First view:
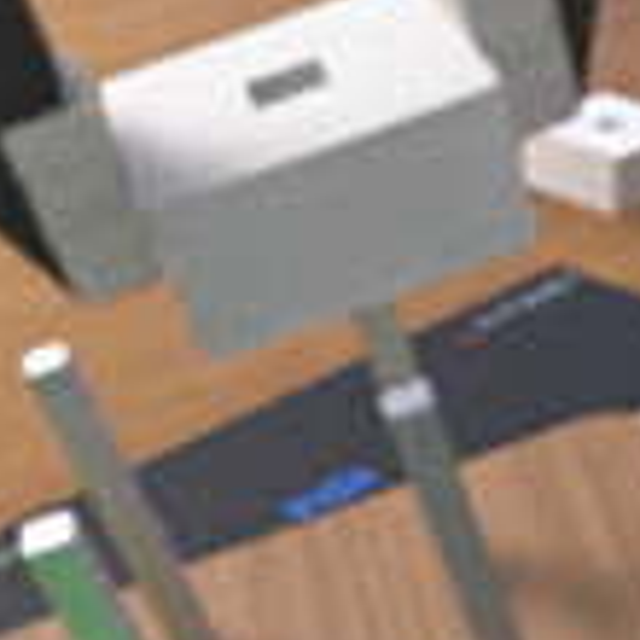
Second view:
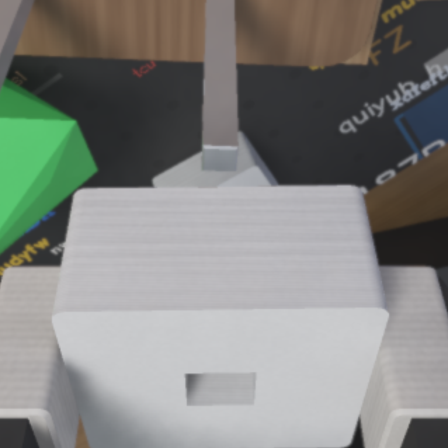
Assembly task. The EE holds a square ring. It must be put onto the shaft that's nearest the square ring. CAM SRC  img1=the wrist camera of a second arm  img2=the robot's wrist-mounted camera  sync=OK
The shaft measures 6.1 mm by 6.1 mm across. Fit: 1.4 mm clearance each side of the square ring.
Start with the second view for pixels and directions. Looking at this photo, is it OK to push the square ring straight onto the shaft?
Not yet. Turn the square ring 3° clockwise, as seen from its rear end. Then push it straight on.
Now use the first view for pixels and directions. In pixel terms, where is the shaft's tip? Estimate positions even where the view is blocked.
(406, 398)
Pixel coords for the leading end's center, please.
(341, 232)
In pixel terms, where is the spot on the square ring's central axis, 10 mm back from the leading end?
(312, 152)
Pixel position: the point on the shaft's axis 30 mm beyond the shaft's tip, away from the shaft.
(321, 177)
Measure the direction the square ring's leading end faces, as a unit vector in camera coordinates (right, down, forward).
[0.22, 0.74, 0.64]
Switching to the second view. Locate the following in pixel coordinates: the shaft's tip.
(219, 160)
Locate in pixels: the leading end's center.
(218, 270)
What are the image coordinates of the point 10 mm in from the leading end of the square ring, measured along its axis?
(219, 331)
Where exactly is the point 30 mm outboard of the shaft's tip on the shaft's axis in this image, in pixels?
(219, 312)
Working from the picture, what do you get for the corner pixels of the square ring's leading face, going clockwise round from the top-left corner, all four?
(72, 187), (363, 183), (332, 334), (104, 338)
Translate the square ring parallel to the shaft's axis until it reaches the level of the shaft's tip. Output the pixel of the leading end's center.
(218, 159)
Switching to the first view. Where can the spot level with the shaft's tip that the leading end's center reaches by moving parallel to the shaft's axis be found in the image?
(404, 398)
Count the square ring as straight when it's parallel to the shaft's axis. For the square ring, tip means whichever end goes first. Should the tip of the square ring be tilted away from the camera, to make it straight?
No
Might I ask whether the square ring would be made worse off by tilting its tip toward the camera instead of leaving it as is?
No
